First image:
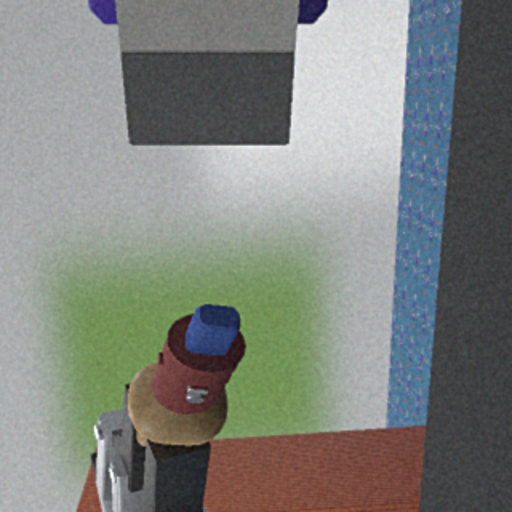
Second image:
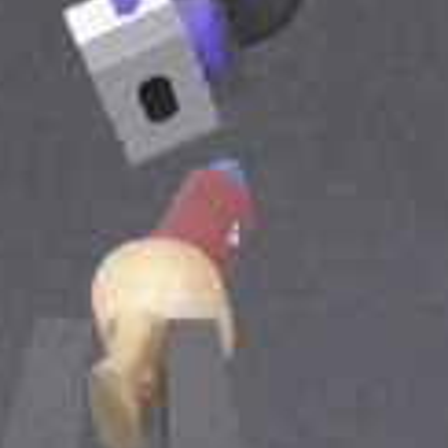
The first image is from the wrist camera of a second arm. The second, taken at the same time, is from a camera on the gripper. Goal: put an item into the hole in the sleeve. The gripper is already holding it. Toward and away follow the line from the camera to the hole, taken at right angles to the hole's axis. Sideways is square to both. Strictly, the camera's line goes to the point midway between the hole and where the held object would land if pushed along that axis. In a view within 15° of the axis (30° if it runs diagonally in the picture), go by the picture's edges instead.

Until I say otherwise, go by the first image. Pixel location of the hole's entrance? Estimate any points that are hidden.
(210, 119)
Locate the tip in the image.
(219, 315)
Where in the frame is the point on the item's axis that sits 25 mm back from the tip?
(190, 377)
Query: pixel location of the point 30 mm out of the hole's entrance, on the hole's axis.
(212, 308)
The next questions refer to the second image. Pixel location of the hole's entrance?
(158, 100)
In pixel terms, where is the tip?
(231, 179)
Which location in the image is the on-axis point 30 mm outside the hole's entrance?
(203, 193)
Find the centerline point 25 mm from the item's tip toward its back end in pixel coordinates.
(190, 262)
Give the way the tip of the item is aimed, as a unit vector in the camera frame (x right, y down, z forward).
[0.29, -0.58, 0.76]
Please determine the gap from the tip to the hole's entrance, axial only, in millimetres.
28.2
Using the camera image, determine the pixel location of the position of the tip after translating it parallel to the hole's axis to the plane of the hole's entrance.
(186, 93)
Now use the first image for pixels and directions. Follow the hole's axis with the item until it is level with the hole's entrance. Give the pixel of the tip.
(218, 134)
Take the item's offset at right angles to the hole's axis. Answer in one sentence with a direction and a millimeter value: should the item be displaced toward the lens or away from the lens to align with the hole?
It should be displaced 5.1 mm away from the lens.
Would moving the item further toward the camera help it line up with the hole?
No
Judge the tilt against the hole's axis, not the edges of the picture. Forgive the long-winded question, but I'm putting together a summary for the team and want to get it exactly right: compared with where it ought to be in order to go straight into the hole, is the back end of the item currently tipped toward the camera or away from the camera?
Away
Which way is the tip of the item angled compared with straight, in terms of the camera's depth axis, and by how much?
Toward the camera, 28°
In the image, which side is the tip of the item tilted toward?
Right
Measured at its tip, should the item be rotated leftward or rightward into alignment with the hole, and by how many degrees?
Leftward, 13°
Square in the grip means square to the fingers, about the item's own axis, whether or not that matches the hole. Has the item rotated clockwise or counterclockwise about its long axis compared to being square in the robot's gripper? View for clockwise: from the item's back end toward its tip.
counterclockwise
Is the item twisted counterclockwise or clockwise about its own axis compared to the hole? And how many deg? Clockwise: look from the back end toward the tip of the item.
5° clockwise
